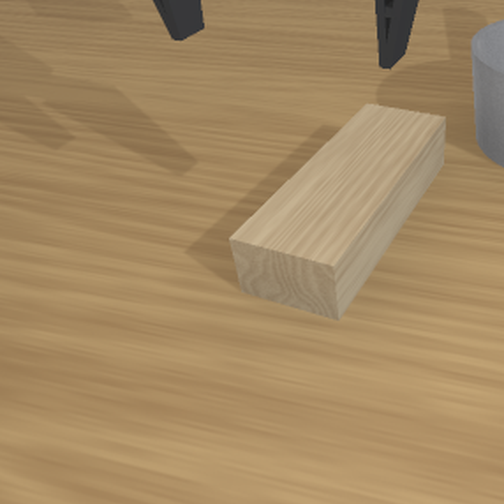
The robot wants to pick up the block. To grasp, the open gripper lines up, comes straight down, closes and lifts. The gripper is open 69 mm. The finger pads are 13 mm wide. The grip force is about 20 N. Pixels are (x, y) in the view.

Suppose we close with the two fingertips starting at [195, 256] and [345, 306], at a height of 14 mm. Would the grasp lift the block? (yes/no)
yes
